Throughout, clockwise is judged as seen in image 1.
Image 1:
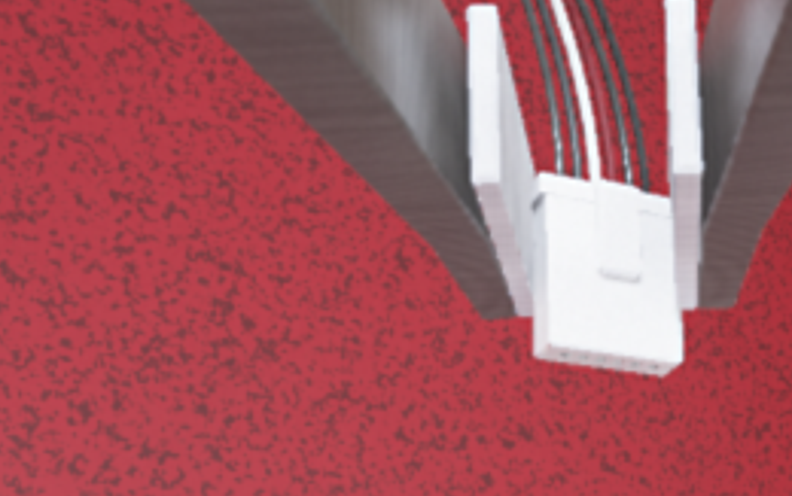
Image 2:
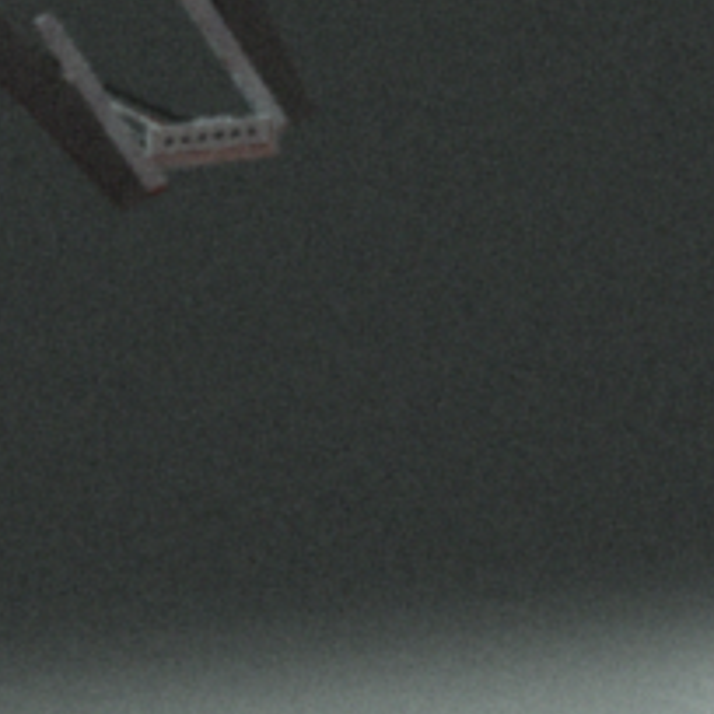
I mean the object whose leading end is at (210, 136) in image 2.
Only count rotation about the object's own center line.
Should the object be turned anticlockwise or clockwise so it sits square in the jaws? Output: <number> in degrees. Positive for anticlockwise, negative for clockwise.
26
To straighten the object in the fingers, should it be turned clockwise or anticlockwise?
Anticlockwise
